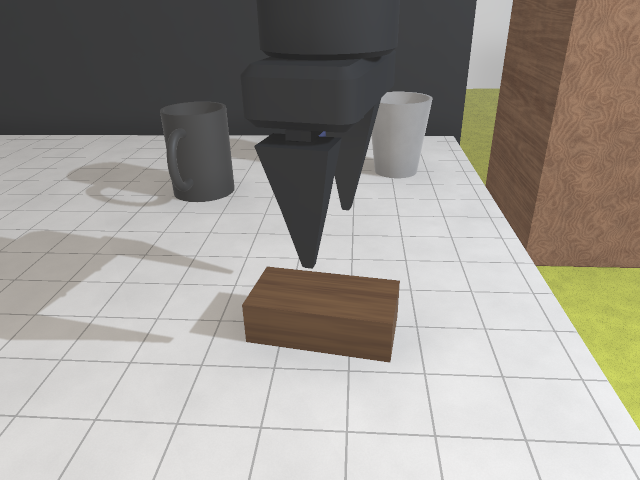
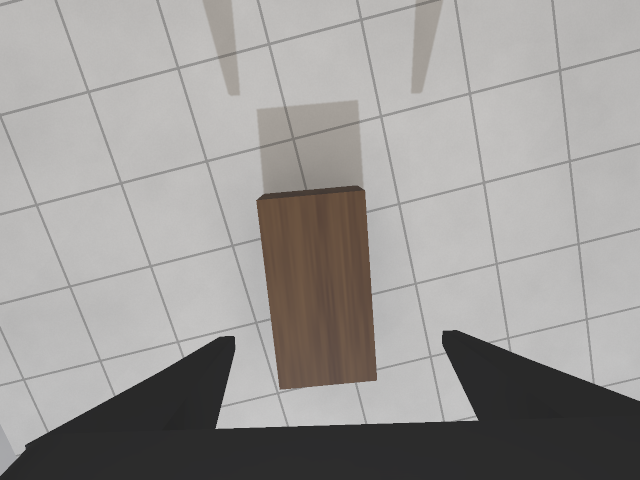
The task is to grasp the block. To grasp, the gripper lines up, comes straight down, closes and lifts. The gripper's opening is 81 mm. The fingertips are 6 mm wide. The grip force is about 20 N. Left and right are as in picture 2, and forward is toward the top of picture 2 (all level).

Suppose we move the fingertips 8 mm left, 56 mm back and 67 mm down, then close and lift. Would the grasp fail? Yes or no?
Yes

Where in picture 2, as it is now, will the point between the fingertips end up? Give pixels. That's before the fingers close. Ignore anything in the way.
(316, 375)

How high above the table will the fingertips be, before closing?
5 mm

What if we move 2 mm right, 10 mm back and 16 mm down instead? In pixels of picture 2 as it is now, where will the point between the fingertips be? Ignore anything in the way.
(341, 343)

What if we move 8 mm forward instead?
(339, 319)

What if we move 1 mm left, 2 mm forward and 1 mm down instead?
(337, 334)

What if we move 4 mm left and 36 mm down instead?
(325, 304)

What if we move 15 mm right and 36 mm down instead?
(363, 304)

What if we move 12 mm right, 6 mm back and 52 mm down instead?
(354, 303)
